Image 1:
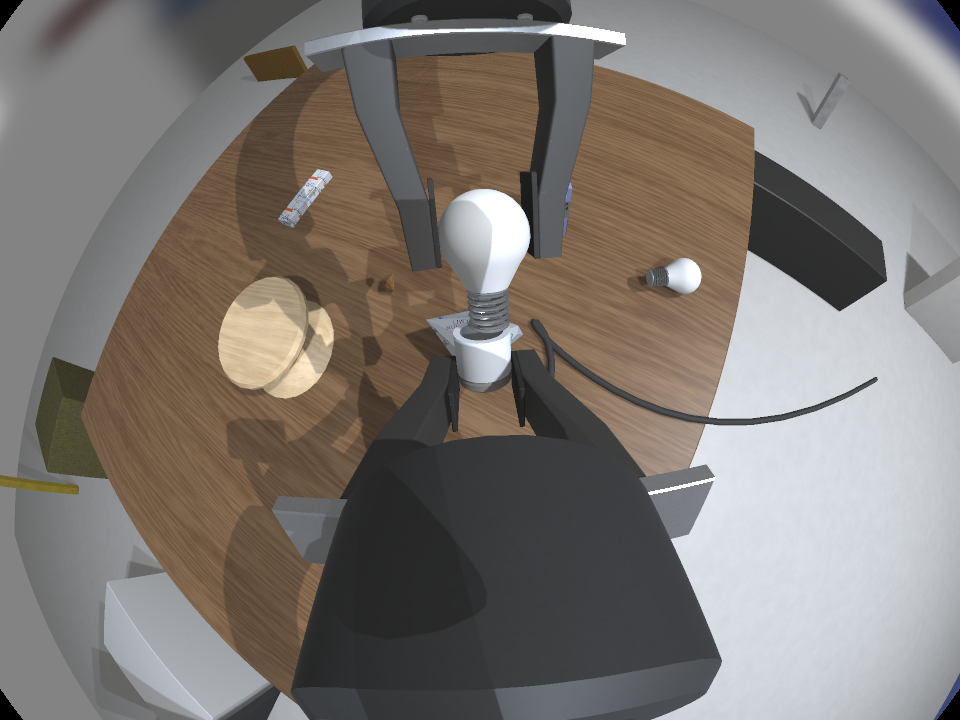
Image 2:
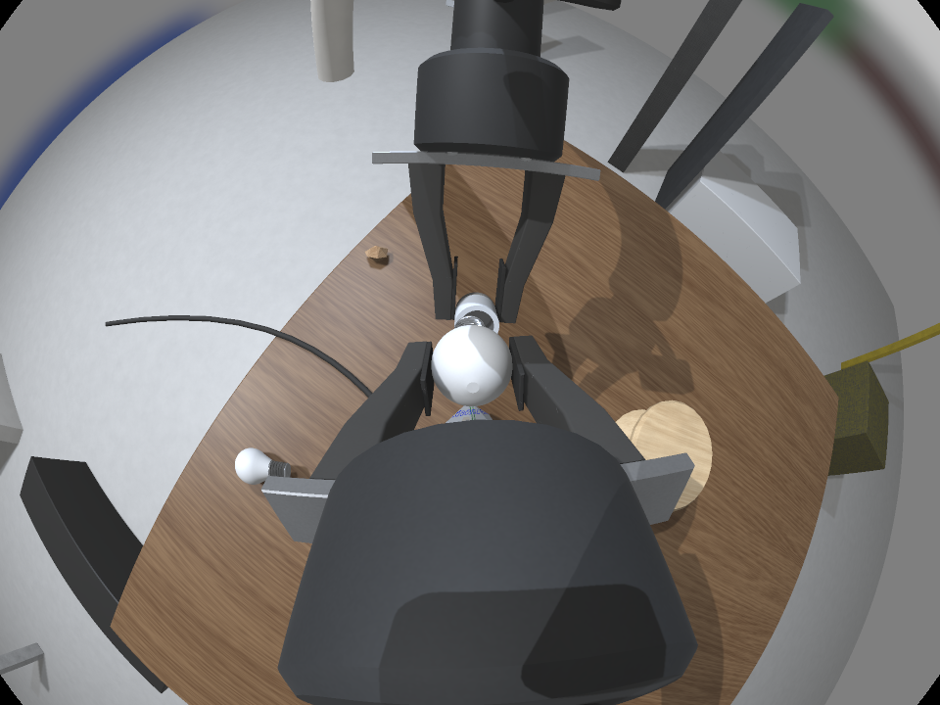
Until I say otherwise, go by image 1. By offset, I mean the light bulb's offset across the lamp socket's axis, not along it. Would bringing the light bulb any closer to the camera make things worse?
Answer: No

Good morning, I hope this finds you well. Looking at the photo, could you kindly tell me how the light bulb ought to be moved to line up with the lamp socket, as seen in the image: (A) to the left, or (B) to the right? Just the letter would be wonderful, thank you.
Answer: A

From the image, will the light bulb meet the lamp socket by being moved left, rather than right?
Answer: Yes
